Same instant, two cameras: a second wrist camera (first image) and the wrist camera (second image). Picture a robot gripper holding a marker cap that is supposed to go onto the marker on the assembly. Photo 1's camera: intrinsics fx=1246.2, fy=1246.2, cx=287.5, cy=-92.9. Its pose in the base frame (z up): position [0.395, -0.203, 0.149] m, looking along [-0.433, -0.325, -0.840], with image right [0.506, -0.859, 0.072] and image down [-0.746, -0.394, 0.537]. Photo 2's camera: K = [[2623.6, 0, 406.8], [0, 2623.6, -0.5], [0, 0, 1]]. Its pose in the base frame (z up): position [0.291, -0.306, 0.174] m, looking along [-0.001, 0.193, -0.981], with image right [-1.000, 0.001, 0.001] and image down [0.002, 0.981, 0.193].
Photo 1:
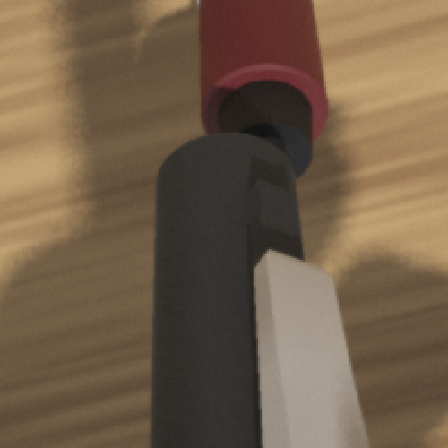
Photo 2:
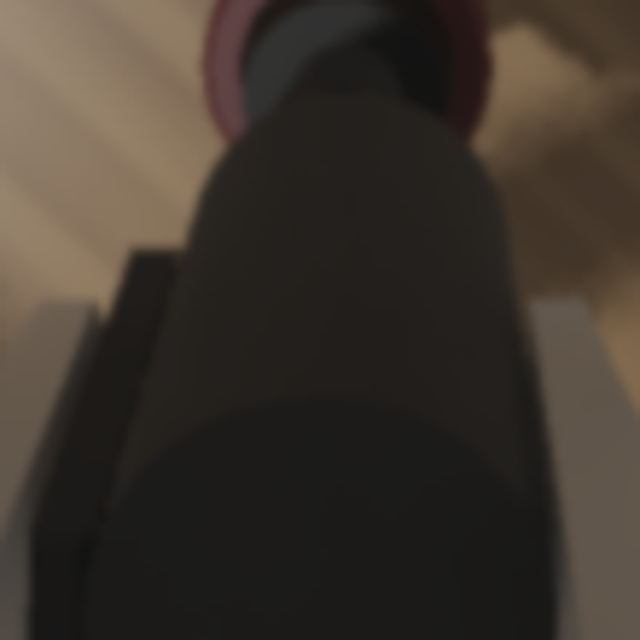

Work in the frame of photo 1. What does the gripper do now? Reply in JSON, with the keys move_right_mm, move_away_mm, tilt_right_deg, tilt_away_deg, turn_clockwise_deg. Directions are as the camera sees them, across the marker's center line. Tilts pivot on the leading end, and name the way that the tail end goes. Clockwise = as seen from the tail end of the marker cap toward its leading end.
{"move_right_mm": 5.9, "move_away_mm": 3.2, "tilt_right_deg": 0, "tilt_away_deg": 0, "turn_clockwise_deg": 0}
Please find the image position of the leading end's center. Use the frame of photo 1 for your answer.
(225, 182)
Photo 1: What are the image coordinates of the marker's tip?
(270, 183)
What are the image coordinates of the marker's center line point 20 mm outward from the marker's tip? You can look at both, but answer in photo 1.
(280, 304)
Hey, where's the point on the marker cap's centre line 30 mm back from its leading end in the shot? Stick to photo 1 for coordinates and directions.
(234, 379)
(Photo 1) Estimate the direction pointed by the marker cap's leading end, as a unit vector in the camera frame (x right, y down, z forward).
[-0.07, -0.54, 0.84]
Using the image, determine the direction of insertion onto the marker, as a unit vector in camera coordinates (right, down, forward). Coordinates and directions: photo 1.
[-0.07, -0.54, 0.84]
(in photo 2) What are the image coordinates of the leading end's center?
(349, 246)
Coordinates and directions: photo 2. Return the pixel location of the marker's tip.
(342, 120)
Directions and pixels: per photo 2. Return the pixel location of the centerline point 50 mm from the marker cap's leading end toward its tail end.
(320, 619)
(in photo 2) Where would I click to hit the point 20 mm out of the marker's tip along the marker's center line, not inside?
(333, 216)
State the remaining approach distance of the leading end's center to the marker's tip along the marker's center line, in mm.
2 mm
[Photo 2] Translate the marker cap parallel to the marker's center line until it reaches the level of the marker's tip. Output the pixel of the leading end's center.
(350, 233)
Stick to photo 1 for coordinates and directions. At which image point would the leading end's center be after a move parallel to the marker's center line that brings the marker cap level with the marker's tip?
(225, 169)
